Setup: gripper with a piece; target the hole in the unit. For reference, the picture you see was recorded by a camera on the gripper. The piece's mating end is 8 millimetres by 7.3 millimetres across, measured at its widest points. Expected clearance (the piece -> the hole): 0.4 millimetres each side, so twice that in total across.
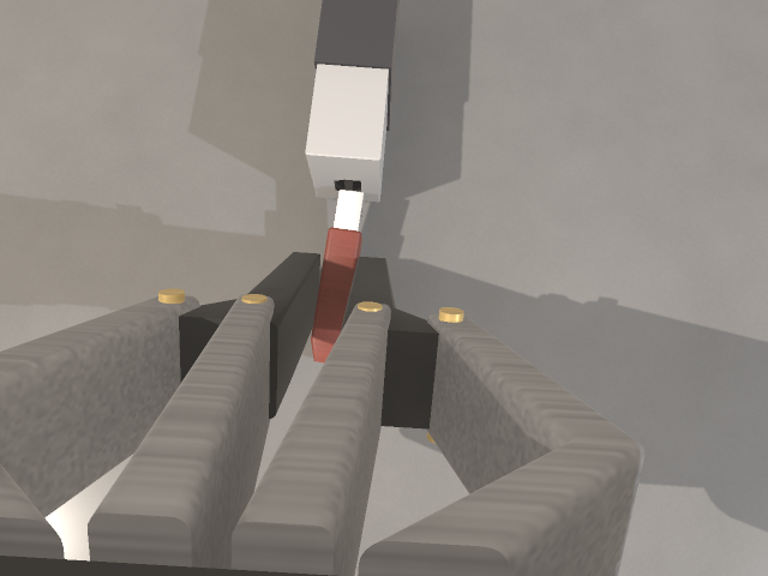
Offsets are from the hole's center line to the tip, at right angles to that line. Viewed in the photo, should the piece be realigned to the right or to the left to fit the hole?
Left
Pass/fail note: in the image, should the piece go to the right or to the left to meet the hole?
To the left
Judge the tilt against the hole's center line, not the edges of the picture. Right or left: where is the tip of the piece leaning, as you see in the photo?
right
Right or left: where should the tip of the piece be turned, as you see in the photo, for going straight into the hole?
left
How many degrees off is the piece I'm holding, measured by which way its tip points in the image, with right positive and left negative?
3°
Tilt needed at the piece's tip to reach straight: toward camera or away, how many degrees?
Away, 10°
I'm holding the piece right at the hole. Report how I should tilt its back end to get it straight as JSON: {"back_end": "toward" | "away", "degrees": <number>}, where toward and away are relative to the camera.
{"back_end": "toward", "degrees": 10}
